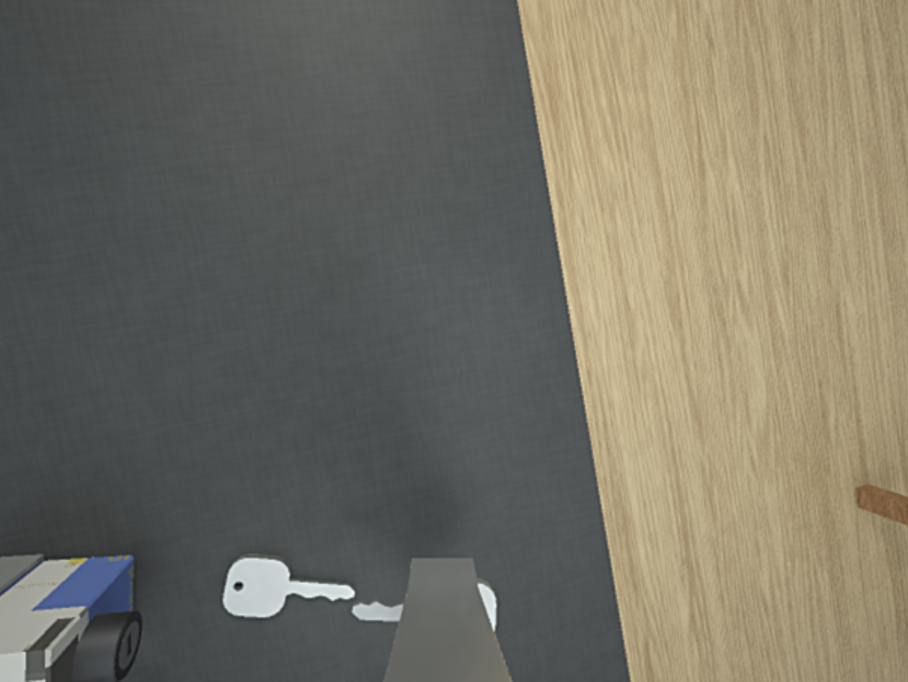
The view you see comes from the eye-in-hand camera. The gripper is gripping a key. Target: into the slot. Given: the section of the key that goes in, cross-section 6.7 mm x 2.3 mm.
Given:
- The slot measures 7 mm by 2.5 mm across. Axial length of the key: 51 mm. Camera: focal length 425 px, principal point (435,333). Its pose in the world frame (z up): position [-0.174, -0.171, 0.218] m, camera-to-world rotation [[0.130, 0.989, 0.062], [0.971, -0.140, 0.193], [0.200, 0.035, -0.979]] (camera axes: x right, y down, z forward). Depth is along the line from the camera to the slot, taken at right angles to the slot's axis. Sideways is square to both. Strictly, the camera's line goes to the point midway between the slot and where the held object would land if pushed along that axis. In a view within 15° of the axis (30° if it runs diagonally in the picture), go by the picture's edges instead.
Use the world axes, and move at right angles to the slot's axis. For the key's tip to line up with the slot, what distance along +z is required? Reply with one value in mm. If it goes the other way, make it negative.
0
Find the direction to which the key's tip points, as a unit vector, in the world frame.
[-0.17, -0.96, -0.20]
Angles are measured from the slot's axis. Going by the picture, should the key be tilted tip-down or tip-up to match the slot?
tip-down
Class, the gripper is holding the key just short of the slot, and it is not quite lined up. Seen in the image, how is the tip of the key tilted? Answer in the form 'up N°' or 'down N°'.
up 6.9°
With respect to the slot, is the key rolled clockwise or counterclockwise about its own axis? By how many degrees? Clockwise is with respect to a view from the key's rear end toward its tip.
Unclear from this view: somewhere between 26.0° clockwise and 7.0° counterclockwise. I'd look again from closer, or from another side.
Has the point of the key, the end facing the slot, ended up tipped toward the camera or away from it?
Away from it
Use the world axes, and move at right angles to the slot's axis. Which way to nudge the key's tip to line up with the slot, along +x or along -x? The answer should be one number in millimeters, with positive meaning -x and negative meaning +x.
-5
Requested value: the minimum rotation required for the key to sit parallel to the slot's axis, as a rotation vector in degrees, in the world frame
[-11, 2, 0]
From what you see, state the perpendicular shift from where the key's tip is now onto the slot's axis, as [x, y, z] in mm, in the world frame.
[4.7, -0.8, 0.3]
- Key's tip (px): (353,607)
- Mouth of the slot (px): (129,644)
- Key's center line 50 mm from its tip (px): (490,613)
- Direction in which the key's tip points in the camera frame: [-1.00, -0.04, 0.00]
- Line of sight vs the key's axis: 82.2°
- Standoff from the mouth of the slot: 72 mm
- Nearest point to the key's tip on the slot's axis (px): (352,621)
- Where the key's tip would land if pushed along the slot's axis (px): (129,629)
